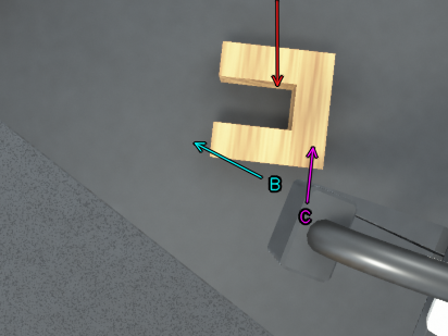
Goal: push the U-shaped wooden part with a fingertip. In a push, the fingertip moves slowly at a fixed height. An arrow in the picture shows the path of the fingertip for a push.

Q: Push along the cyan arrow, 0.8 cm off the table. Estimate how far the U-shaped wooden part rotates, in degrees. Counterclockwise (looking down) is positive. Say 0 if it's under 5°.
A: -11
